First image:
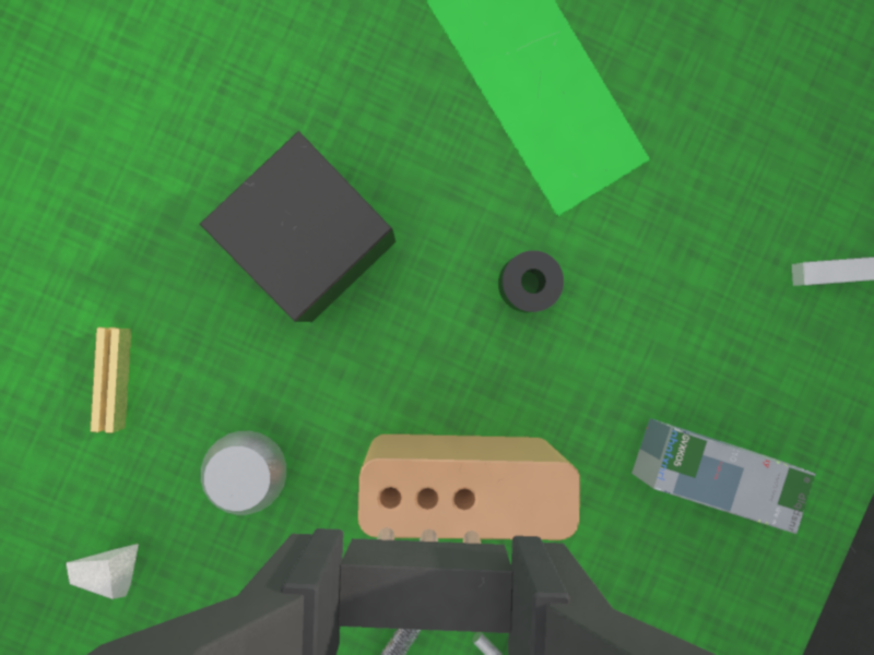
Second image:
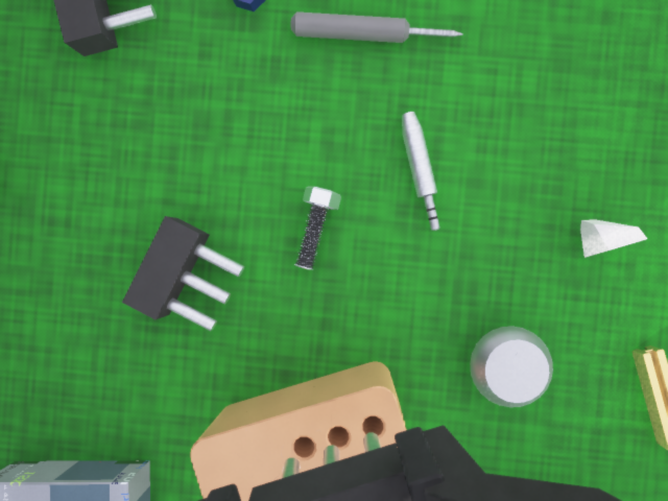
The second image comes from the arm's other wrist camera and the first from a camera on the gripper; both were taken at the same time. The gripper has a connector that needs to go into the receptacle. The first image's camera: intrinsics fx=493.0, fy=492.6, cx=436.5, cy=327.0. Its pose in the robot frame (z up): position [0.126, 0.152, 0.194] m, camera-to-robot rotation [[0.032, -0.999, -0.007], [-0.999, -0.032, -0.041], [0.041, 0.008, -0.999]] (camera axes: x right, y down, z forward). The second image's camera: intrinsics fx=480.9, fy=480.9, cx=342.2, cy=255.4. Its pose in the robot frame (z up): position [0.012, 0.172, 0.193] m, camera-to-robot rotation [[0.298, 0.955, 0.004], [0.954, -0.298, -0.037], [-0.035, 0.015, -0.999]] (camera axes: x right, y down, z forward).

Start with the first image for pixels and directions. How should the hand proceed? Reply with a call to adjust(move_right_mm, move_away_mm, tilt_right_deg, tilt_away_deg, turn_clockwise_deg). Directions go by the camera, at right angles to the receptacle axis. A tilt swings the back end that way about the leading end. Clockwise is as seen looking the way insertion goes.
adjust(0.3, -3.6, 2, 3, 0)
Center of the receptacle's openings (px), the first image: (427, 499)
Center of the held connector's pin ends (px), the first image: (428, 537)
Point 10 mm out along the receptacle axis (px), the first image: (428, 511)
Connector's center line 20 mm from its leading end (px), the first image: (427, 569)
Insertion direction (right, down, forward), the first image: [-0.04, -0.01, 1.00]
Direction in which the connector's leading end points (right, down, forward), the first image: [0.01, 0.04, 1.00]
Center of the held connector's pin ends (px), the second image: (331, 452)
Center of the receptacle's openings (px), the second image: (338, 437)
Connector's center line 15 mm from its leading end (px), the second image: (331, 479)
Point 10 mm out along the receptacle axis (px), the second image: (336, 450)
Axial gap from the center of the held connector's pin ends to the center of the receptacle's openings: 20.0 mm
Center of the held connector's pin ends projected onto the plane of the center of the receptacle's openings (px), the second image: (335, 427)
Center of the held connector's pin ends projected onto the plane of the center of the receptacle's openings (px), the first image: (427, 510)
